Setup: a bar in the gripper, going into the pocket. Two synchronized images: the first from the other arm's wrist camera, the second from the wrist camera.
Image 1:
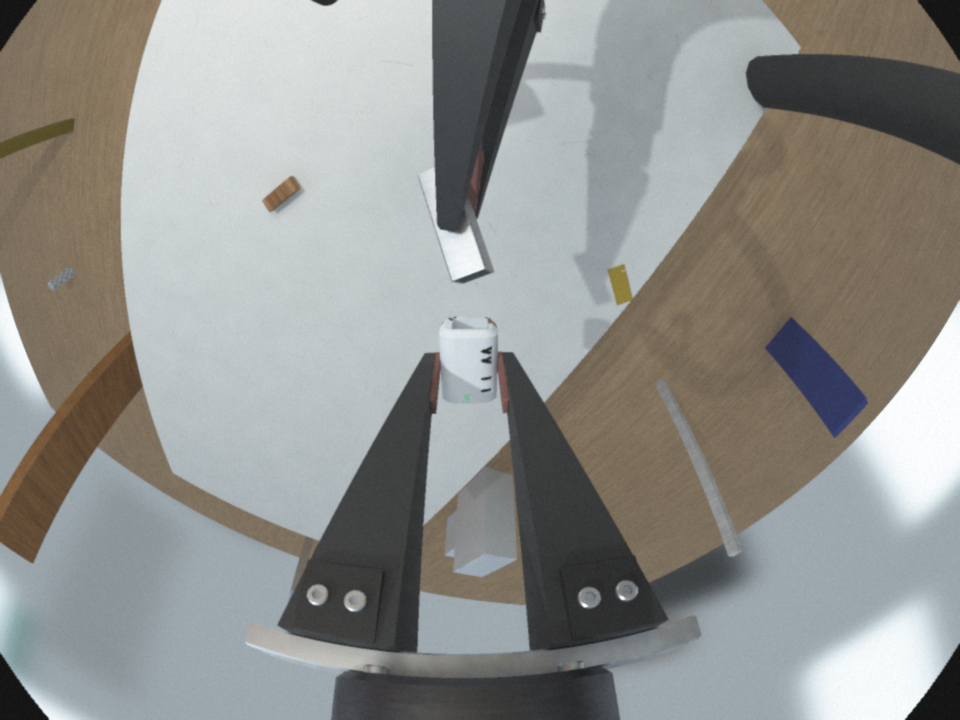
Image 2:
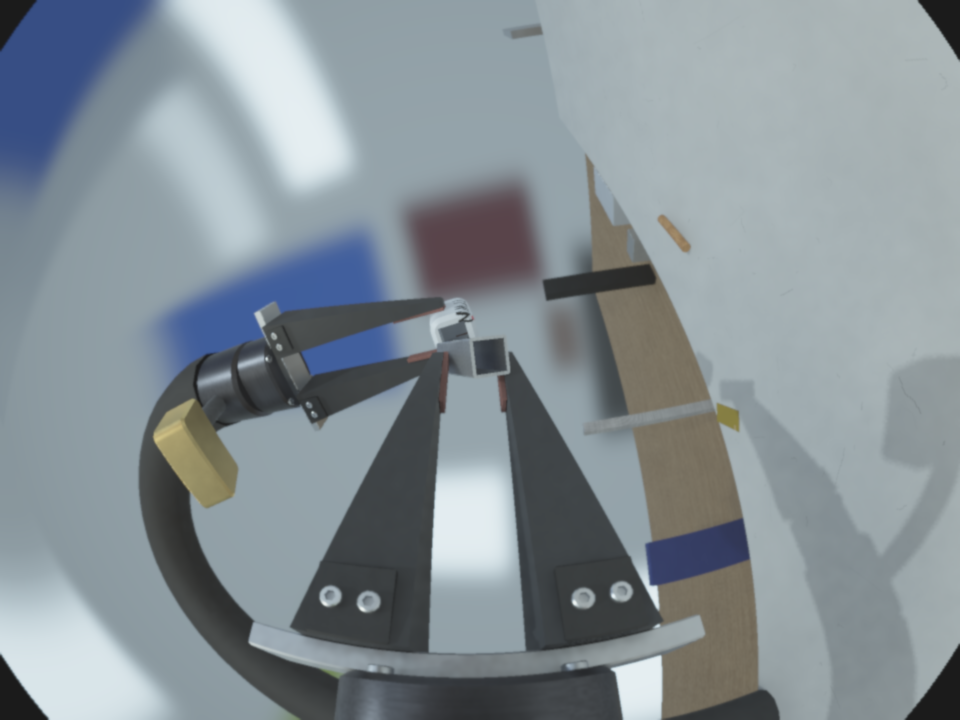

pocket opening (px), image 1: x=470, y=323
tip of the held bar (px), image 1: x=473, y=276
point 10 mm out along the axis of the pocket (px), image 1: x=469, y=300
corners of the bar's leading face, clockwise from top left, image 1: x=450, y=281, x=486, y=267, x=495, y=272, x=462, y=284
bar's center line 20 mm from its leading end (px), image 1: x=458, y=231
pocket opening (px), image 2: x=455, y=337
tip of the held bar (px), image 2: x=452, y=356
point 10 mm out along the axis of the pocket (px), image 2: x=456, y=343
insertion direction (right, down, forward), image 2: [-0.13, -0.39, 0.91]
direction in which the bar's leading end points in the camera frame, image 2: [-0.36, 0.01, 0.93]
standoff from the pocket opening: 20.8 mm
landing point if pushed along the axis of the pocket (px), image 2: x=449, y=341
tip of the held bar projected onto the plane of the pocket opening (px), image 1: x=473, y=325

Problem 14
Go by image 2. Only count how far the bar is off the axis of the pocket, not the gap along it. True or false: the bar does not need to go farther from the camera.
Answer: True

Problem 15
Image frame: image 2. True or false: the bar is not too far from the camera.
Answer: False

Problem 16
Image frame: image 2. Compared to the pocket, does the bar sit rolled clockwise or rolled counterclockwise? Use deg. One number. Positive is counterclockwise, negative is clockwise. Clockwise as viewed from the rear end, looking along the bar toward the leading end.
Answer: -15

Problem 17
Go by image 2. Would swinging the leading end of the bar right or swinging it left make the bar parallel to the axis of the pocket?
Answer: right

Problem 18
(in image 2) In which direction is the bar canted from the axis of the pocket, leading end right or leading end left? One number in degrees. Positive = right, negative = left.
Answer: -17

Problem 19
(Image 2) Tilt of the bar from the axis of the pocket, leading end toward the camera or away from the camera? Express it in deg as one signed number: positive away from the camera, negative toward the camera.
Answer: 21

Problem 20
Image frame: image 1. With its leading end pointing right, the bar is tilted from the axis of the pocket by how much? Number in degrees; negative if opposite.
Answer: 18

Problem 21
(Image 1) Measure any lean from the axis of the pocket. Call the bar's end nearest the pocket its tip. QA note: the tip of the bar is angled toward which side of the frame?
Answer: Right
